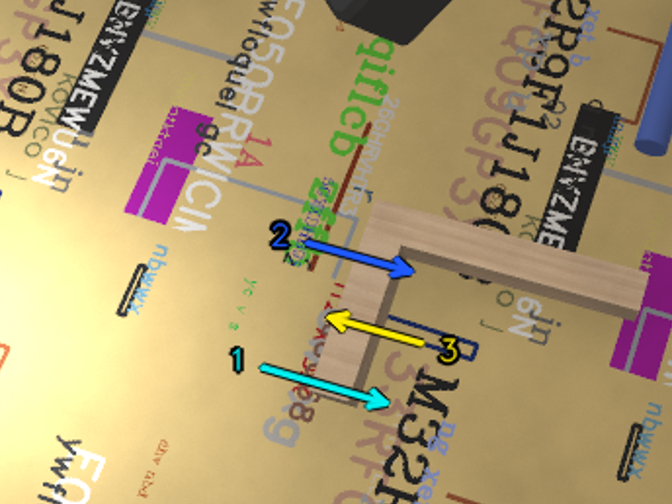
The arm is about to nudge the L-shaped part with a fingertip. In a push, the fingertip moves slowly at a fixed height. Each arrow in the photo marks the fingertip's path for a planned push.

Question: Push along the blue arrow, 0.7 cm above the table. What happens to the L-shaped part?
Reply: It slides along with almost no turn.

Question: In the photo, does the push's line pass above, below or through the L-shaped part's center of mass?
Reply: Through it

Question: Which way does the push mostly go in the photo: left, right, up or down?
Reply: right
